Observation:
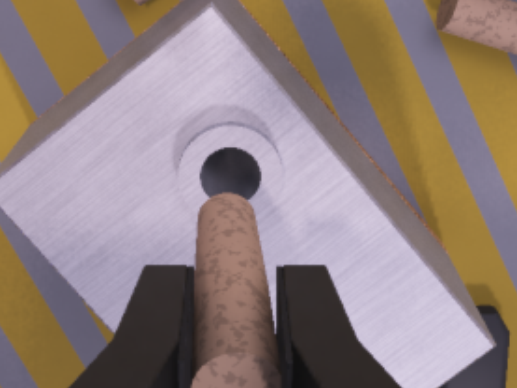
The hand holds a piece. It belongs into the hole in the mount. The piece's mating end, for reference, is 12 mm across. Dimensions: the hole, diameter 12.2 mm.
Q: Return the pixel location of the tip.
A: (226, 218)
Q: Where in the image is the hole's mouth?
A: (230, 176)
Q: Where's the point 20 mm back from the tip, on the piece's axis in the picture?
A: (230, 285)
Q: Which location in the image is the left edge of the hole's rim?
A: (199, 176)
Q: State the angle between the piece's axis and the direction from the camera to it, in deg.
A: 32
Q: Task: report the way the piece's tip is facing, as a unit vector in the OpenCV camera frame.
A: [-0.04, -0.38, 0.92]
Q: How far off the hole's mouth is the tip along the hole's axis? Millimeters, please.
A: 22.0 mm
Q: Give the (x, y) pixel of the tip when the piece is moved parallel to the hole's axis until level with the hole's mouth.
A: (227, 179)
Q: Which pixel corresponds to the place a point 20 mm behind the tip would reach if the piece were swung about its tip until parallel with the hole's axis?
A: (225, 262)
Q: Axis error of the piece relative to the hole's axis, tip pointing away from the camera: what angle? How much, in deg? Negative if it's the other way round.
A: -11
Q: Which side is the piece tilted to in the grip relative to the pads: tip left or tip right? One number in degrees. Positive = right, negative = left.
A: -2
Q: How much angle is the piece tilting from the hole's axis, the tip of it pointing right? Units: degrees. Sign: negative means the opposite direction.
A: -3
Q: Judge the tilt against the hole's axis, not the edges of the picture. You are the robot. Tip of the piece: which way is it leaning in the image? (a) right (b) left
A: b
